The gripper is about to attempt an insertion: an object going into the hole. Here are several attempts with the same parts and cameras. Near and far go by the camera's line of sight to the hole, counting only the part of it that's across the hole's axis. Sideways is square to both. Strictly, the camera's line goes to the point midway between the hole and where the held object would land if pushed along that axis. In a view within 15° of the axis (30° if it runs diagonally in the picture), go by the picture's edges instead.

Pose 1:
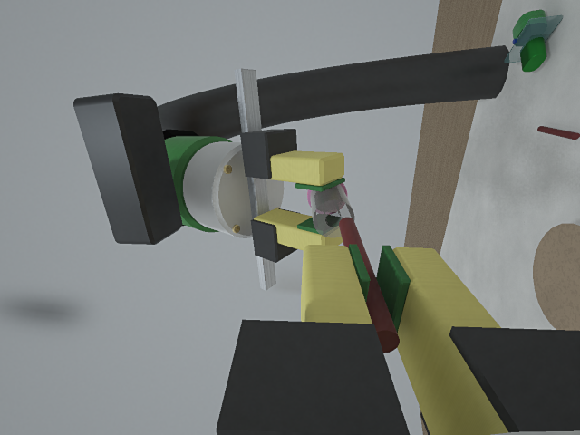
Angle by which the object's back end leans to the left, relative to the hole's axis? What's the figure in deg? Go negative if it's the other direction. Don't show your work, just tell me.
1

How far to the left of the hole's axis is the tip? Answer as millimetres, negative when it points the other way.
-4.6

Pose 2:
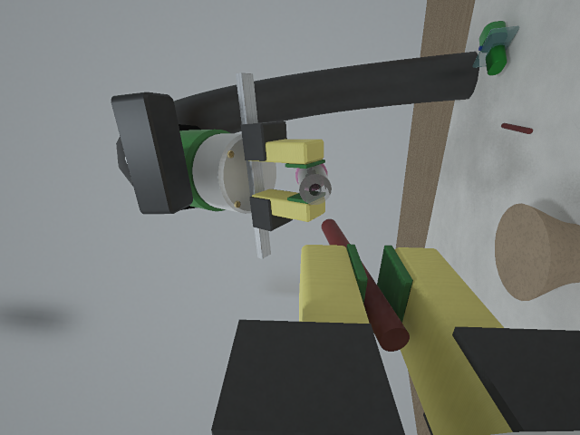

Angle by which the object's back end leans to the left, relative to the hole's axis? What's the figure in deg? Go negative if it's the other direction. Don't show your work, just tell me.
-6

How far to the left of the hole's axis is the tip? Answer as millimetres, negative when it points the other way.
-1.6

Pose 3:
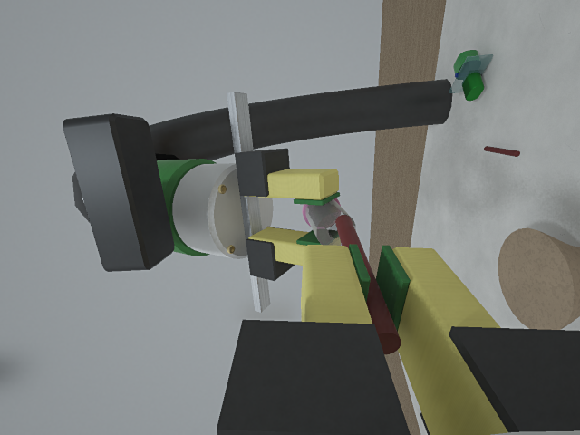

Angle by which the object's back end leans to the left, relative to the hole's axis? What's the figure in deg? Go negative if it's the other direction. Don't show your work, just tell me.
8

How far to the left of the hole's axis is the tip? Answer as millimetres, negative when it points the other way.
-0.4

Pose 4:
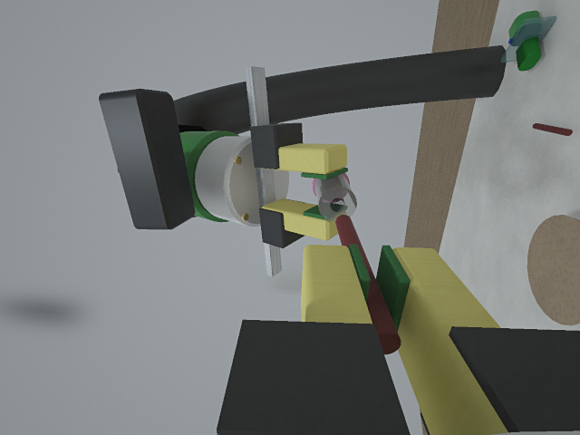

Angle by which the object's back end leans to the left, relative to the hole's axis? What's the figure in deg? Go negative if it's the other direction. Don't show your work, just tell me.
0

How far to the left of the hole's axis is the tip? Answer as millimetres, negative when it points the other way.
0.0

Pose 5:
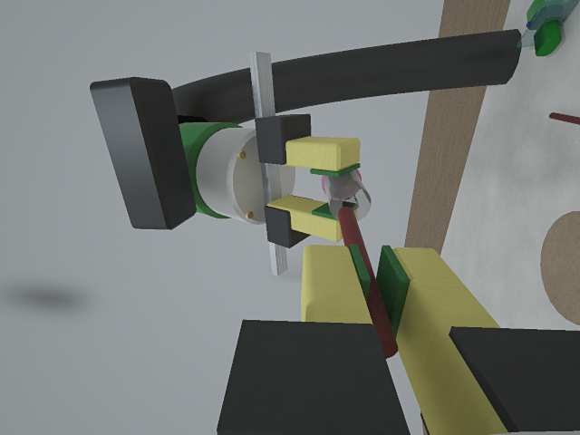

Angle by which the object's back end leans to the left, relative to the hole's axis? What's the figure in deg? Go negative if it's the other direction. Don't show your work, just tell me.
2

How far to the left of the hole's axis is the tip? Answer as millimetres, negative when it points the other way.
2.9
